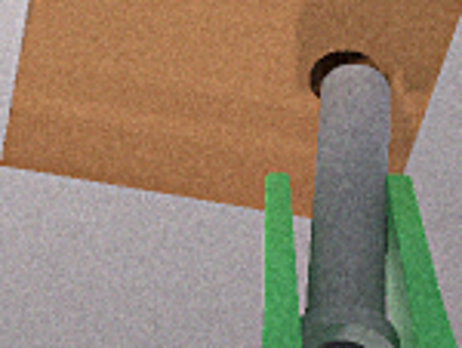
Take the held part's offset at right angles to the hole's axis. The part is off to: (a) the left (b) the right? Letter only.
b
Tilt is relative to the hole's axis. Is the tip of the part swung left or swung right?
It's swung right.
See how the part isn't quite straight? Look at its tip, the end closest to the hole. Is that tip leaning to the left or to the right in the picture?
Right
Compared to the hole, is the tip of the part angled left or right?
Right.
